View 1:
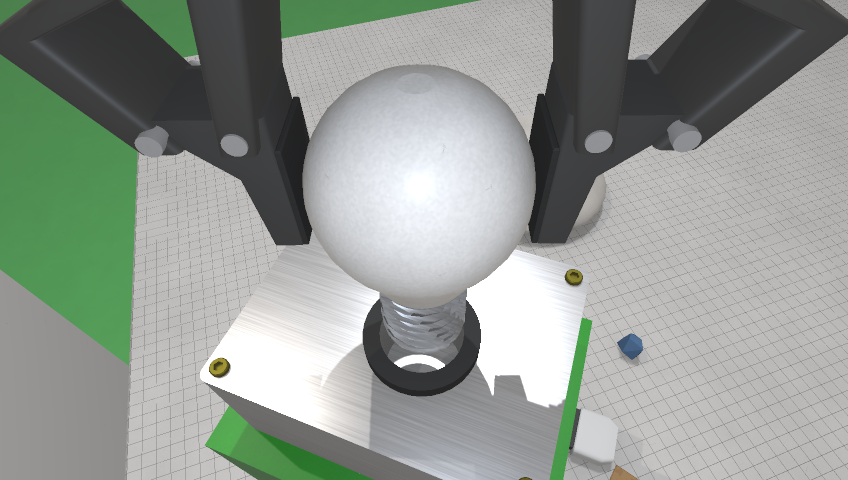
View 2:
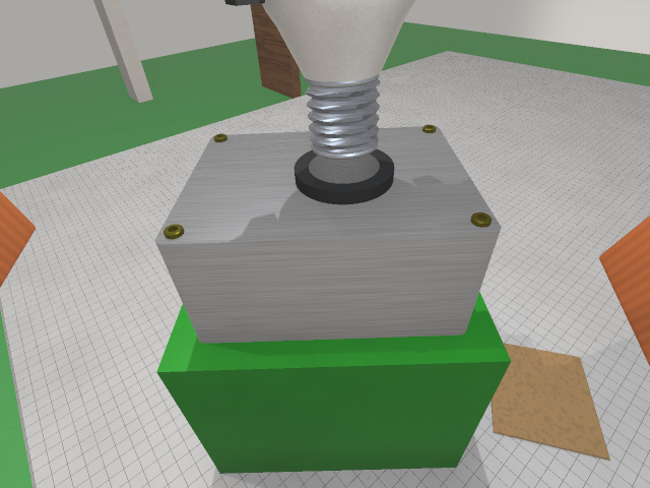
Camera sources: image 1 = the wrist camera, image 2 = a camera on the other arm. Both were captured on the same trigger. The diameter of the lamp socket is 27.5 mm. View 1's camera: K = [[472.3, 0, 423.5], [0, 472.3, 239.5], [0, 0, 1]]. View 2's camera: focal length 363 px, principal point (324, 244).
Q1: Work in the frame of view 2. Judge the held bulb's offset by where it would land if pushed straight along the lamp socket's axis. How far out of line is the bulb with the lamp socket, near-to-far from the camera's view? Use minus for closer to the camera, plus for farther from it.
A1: +2 mm
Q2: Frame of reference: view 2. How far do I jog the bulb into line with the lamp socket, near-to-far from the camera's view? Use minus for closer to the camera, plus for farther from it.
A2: -2 mm
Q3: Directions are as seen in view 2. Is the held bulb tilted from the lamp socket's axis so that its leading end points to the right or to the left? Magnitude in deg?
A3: 1.4° right
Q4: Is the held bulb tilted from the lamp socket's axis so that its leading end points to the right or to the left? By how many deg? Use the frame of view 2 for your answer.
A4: 1.4° right
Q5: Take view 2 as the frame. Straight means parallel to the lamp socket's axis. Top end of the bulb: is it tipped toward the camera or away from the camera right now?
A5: away
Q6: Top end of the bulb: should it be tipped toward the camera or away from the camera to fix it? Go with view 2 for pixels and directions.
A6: toward
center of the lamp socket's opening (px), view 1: (421, 331)
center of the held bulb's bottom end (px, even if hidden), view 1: (423, 318)
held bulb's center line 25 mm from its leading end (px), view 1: (422, 270)
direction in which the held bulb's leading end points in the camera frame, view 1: [0.02, 0.65, 0.76]
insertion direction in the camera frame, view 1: [0.02, 0.60, 0.80]
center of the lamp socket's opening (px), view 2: (343, 165)
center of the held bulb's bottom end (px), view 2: (344, 147)
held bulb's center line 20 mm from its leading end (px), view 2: (342, 91)
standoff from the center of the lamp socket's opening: 7 mm
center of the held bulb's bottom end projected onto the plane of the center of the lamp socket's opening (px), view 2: (344, 163)
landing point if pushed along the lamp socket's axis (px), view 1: (424, 328)
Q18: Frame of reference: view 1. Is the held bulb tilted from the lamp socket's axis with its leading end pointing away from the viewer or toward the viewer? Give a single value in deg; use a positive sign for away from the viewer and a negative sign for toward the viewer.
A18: -3.8
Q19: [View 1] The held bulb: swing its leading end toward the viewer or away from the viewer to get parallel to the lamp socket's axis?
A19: away
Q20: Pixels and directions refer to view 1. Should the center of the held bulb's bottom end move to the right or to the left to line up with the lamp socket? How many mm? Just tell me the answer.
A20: 1 mm left
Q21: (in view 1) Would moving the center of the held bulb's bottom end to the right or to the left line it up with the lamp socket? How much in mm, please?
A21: 1 mm left
